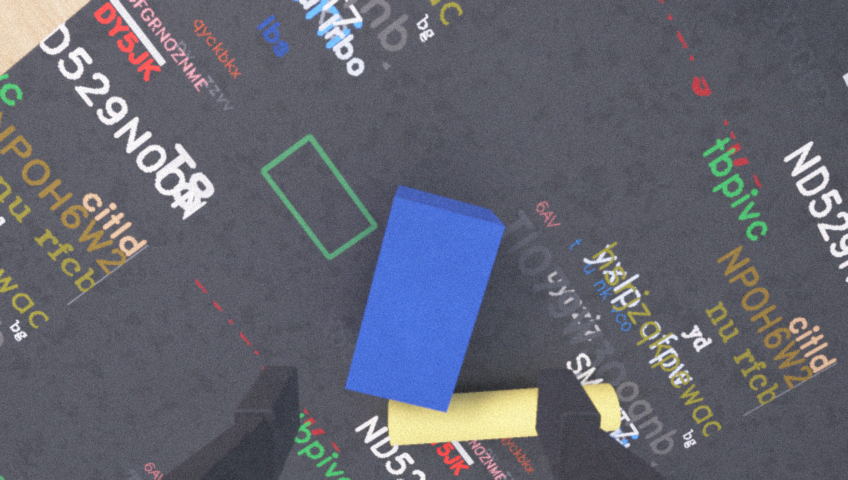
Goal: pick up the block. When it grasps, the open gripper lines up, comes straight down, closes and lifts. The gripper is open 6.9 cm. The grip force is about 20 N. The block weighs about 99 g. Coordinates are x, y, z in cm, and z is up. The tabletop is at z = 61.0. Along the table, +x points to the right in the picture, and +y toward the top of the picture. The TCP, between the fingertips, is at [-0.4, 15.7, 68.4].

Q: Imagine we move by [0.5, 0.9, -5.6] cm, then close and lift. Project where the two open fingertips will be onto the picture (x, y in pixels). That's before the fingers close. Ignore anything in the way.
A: [347, 301] and [517, 303]

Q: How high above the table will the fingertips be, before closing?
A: 1.8 cm

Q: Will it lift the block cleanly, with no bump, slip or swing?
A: Yes.

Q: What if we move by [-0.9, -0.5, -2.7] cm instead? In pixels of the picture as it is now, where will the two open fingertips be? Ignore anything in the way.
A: [295, 368] and [492, 370]

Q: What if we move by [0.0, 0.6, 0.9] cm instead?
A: [289, 395] and [545, 397]
